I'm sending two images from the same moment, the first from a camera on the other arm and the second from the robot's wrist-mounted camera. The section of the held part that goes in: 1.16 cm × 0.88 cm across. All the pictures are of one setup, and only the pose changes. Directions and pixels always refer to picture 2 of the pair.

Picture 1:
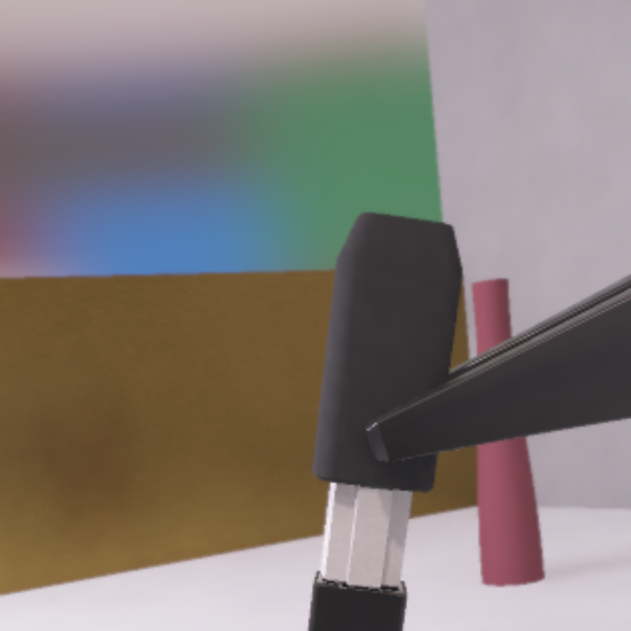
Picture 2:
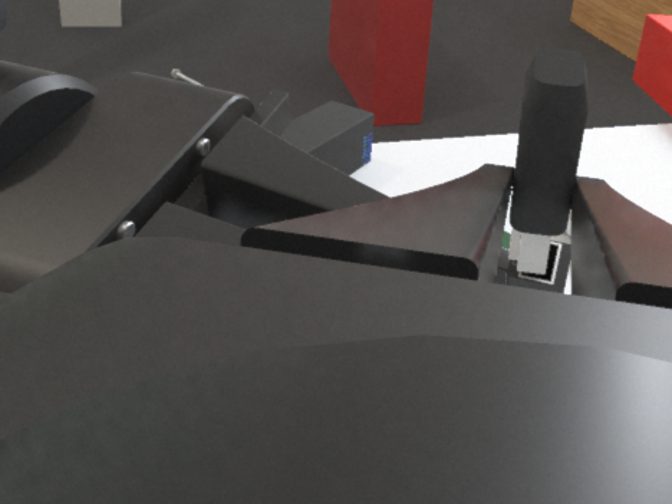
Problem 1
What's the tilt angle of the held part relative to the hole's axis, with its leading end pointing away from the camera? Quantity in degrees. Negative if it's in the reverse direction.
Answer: 0
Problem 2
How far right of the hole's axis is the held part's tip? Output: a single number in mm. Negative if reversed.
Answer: -2.2
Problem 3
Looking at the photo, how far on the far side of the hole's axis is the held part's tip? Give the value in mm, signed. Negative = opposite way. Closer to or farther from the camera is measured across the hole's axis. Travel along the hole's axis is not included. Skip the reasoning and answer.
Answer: 0.4
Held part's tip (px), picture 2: (532, 254)
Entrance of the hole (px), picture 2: (540, 259)

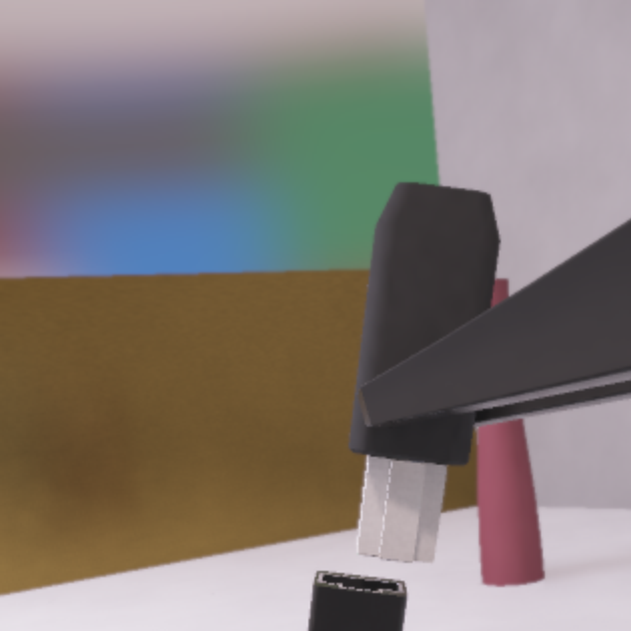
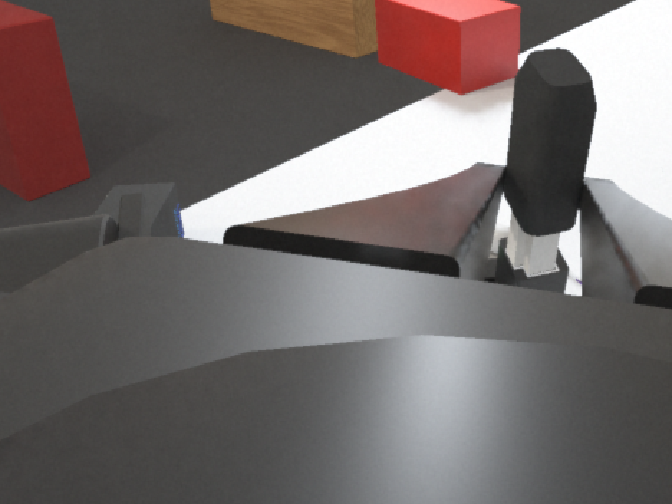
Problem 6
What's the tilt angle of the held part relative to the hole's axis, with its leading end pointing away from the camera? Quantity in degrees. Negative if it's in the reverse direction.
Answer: 0
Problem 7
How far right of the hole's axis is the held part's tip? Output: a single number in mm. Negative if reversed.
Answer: -0.5
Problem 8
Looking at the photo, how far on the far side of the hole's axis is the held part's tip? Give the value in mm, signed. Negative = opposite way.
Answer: -5.4
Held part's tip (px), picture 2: (531, 254)
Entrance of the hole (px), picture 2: (533, 254)

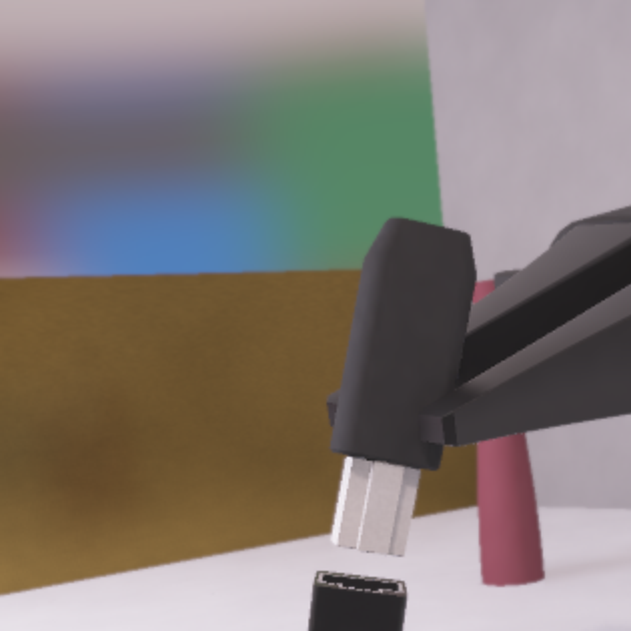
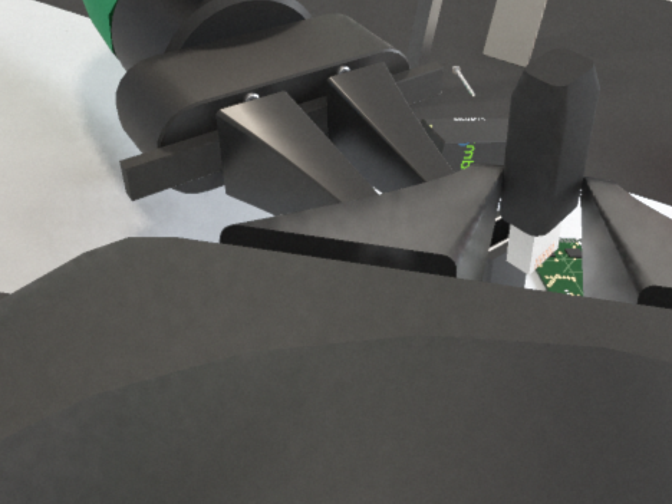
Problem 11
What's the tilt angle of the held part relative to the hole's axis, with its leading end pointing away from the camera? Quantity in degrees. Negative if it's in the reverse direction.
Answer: 5
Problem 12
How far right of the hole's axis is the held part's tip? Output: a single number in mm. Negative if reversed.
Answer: 9.9
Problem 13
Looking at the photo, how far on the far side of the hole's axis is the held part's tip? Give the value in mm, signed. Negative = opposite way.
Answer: -9.8
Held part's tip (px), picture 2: (532, 255)
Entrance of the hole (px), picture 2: (494, 233)

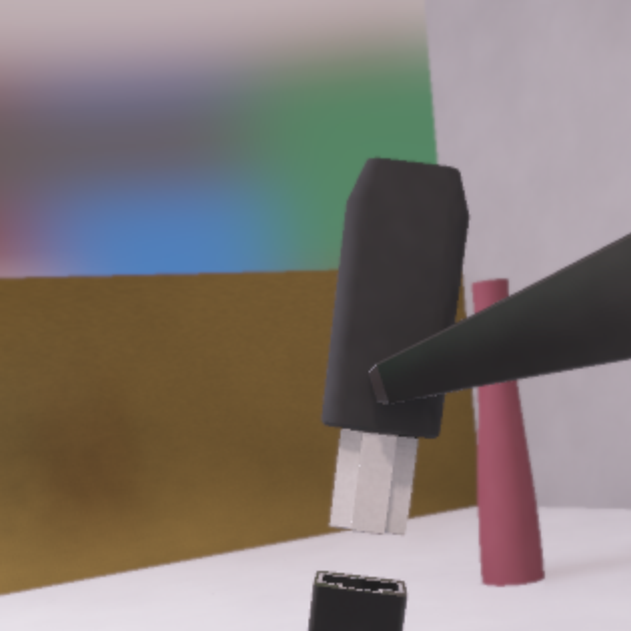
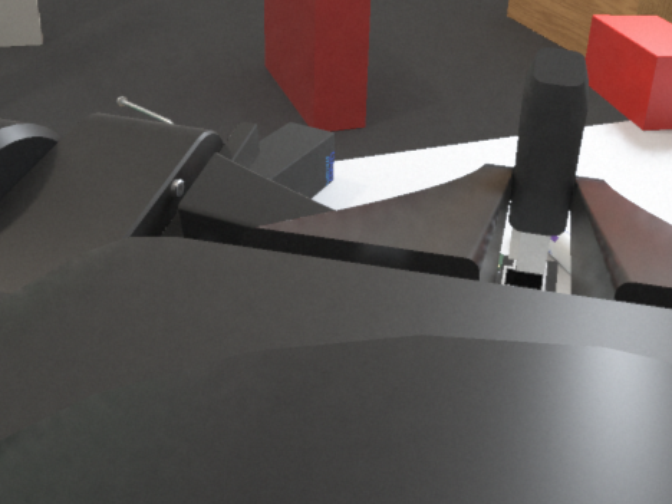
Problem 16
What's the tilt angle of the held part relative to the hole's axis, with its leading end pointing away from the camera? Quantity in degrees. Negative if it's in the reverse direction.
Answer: 0
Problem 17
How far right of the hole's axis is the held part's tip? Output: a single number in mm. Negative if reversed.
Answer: 0.0
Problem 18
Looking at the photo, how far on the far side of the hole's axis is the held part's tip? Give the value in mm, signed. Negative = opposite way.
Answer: 0.0
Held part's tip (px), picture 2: (532, 255)
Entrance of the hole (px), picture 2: (528, 279)

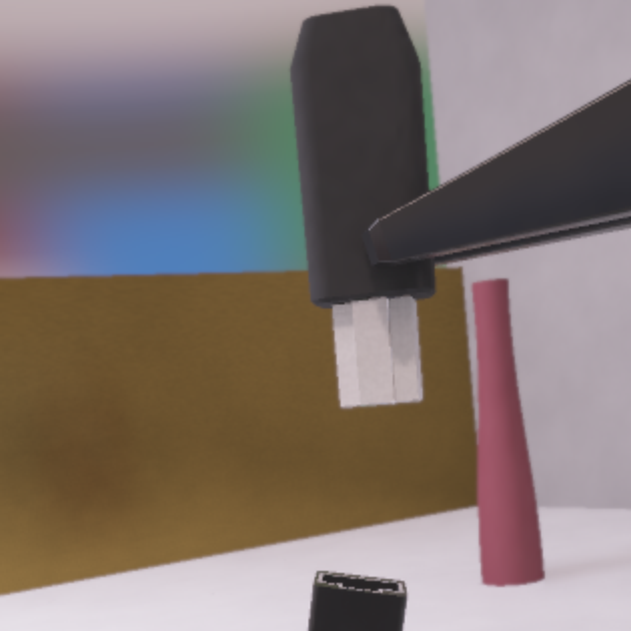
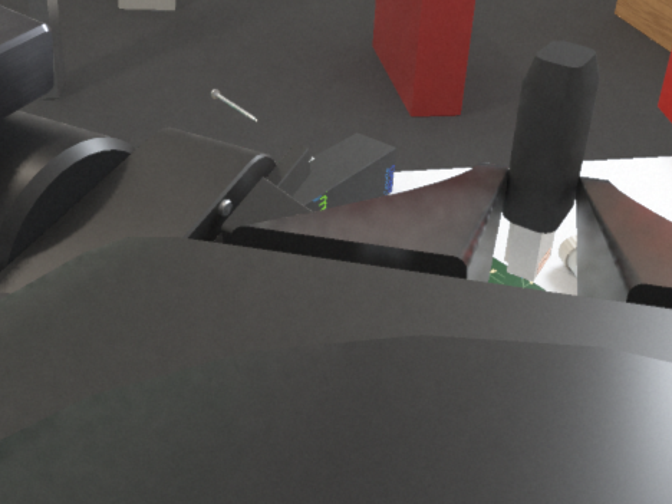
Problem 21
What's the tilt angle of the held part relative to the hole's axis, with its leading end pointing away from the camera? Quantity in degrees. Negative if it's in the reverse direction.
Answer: -12
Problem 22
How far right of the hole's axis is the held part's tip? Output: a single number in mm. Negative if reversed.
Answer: -1.5
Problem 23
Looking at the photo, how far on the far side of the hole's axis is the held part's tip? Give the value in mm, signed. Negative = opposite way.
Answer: 0.3
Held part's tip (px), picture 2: (529, 264)
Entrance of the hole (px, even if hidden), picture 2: (524, 339)

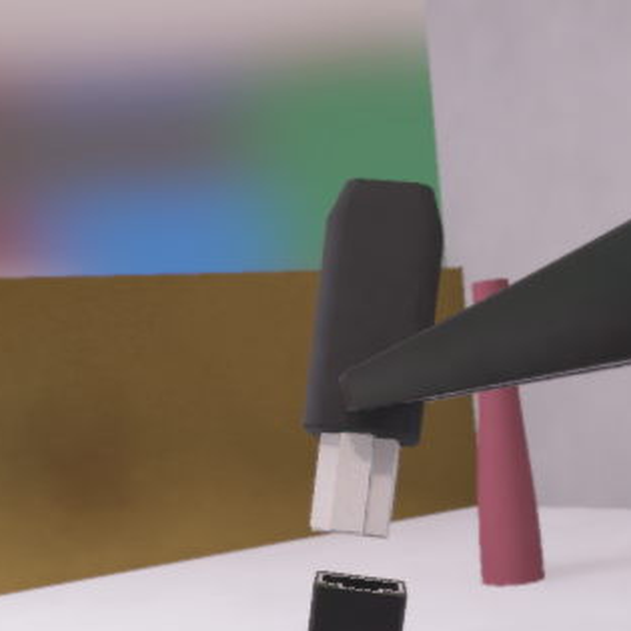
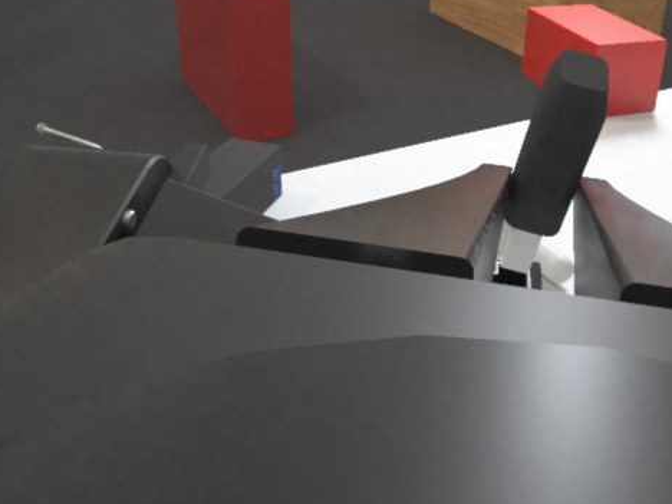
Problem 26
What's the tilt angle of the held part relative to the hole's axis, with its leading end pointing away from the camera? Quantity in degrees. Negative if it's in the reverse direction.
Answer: -1
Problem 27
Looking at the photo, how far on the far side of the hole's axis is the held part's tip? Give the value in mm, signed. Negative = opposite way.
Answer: 2.6
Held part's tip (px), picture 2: (516, 253)
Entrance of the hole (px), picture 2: (513, 282)
